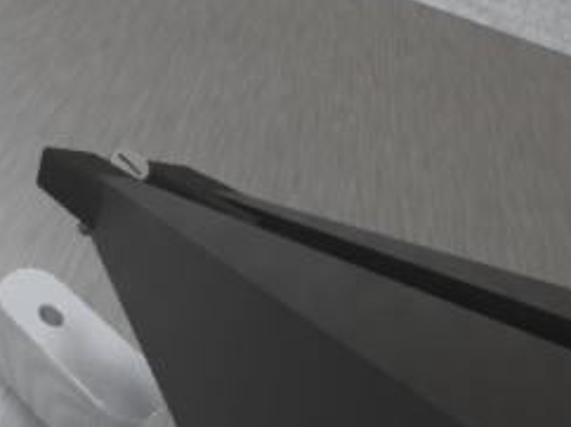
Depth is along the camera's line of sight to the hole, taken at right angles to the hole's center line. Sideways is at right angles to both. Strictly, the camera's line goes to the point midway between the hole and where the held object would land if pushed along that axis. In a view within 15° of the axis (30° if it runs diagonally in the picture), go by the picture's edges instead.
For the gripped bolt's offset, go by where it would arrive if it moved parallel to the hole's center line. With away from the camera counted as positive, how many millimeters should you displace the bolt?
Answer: -5.5 mm

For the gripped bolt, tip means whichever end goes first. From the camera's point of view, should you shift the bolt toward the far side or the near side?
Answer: The near side

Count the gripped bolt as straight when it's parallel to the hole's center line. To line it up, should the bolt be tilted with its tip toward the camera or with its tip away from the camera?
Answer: Tilt it 13.0° with its tip toward the camera.

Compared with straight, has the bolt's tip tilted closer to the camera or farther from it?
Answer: Farther from the camera.

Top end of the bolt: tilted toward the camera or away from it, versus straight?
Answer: Toward

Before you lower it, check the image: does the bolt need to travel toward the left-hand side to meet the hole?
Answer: No
